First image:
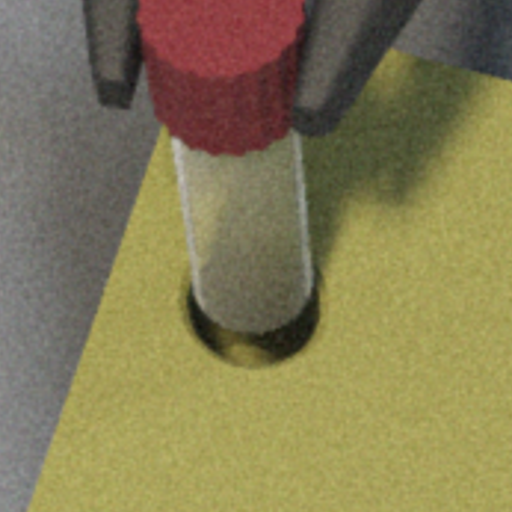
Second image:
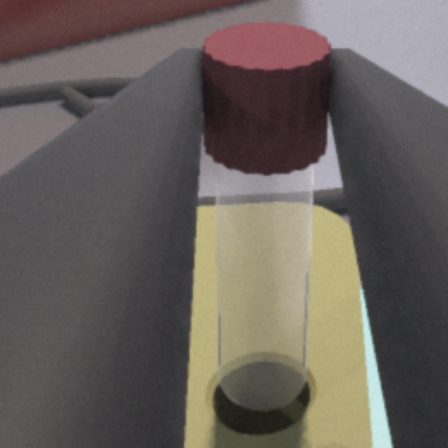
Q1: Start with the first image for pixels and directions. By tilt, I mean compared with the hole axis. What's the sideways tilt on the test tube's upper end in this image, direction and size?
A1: Left, 7°
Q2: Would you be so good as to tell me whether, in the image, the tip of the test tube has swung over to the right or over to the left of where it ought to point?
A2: It has swung 7° over to the right.
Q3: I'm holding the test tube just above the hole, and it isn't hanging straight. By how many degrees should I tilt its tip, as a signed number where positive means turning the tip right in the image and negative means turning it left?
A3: -7°
